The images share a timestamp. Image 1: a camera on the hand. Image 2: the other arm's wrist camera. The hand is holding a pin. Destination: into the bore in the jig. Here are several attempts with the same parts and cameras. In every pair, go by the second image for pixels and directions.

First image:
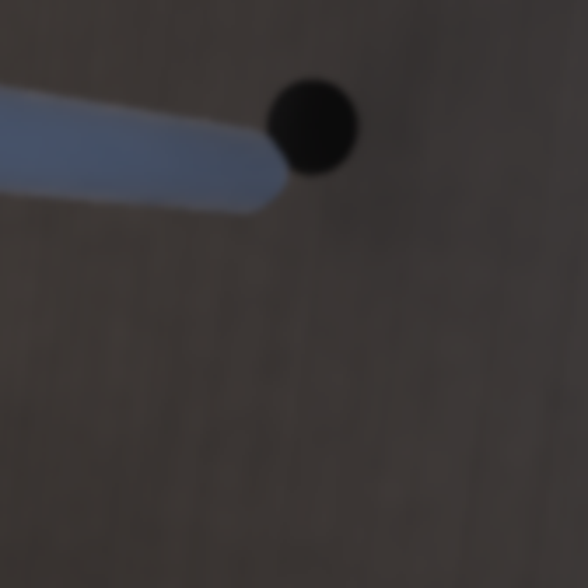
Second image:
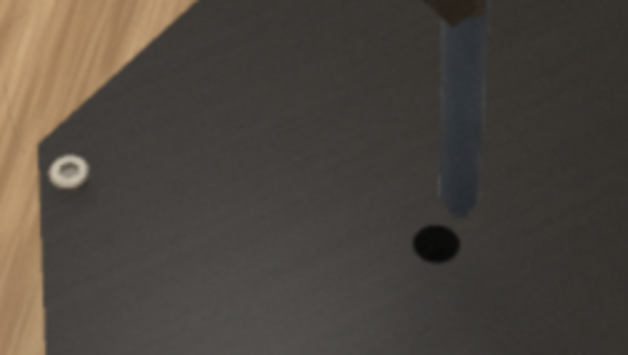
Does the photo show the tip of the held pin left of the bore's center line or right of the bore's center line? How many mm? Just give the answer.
3.2 mm right
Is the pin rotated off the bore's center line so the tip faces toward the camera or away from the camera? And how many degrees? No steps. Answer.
3.1° away

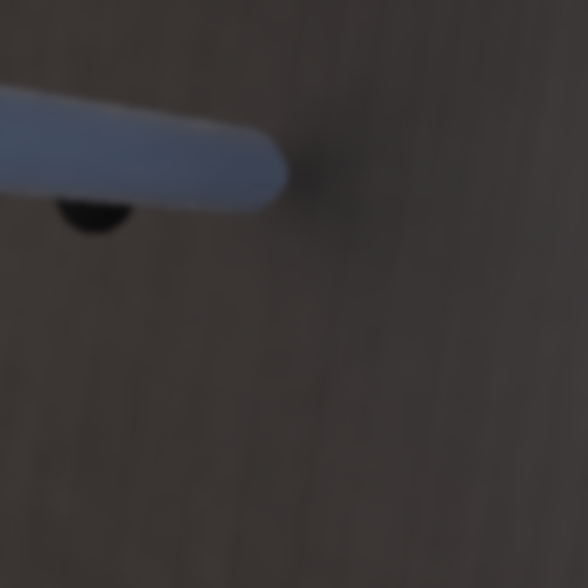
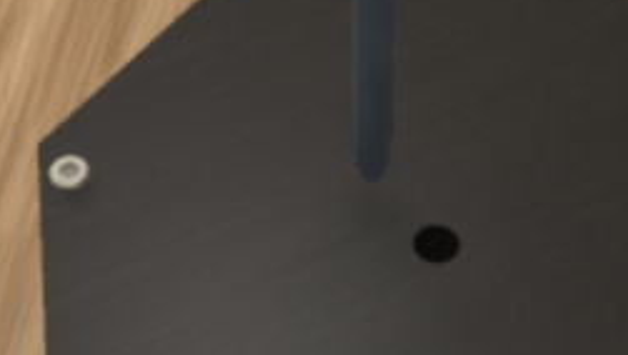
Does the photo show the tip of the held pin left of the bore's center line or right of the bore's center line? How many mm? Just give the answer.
11.2 mm left
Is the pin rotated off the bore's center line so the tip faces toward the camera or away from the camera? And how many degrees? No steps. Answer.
0.0°

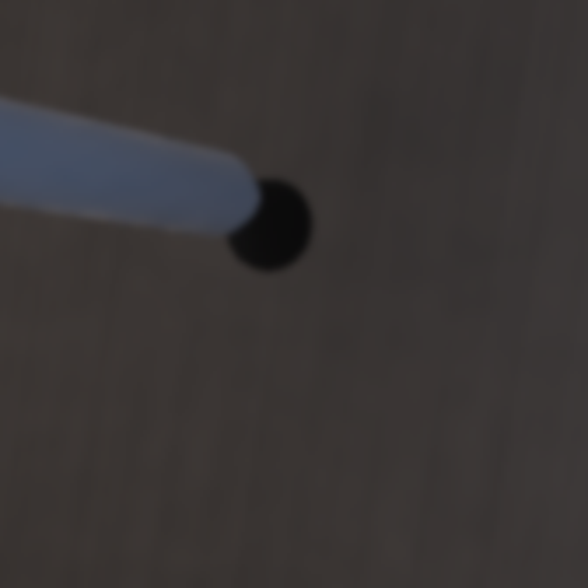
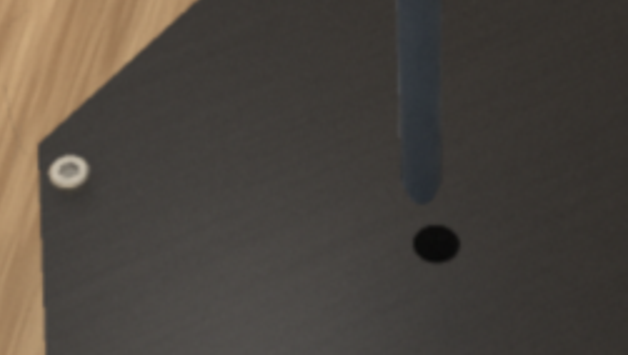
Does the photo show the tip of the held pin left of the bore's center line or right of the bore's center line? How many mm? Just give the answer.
2.8 mm left
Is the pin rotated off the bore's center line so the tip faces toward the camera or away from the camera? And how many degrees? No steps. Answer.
0.6° toward
